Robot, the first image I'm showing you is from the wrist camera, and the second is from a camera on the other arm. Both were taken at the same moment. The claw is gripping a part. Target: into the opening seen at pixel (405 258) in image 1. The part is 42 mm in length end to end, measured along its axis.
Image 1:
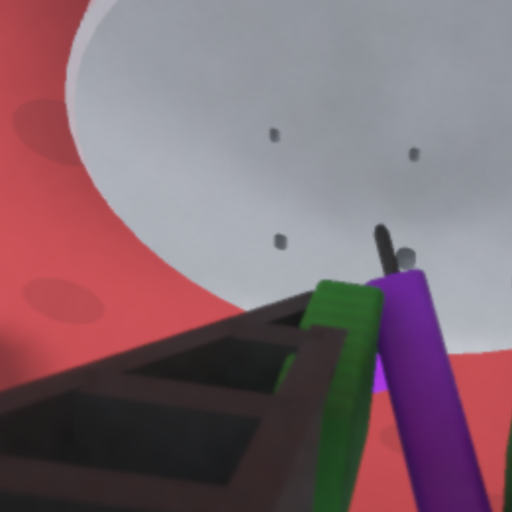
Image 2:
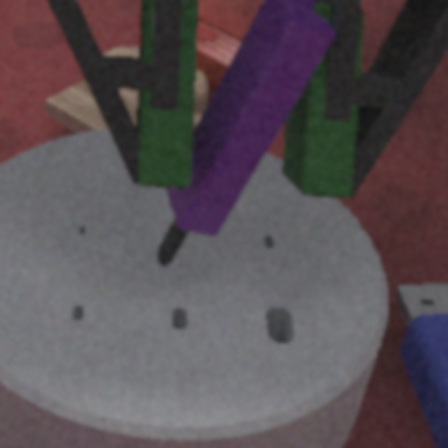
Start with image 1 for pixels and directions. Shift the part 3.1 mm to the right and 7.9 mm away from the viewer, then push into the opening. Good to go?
Not yet. Swing the part's rear end 19 degrees to the left and 4 degrees away from the viewer, pivoting on its leading end. Roll it 11 degrees clockwise, as seen from its rear end. Then make that move, and slide it straight in.
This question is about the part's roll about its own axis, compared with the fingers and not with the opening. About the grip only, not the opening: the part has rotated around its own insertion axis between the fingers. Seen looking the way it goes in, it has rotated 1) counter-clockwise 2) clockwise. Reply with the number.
1
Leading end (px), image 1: (380, 231)
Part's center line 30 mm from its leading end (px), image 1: (447, 485)
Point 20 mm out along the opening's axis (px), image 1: (380, 417)
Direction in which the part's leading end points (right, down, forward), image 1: [-0.25, -0.78, 0.57]
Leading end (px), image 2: (161, 260)
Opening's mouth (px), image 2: (179, 318)
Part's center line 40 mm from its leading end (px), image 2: (296, 21)
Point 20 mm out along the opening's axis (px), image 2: (195, 202)
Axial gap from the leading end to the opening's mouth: 3.0 mm
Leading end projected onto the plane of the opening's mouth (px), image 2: (159, 276)
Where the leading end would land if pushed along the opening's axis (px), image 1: (384, 209)
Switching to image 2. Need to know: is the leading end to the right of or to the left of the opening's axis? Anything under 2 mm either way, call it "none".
Left
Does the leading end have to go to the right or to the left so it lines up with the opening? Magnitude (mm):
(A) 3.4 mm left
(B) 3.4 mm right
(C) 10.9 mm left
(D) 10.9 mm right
B
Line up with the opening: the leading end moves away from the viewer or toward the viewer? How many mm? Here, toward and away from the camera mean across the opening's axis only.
Toward, 7.8 mm
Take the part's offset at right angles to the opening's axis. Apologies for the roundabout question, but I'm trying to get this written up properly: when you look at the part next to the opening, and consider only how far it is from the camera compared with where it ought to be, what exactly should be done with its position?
Move it closer to the camera
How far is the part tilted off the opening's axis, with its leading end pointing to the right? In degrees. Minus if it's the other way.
-19
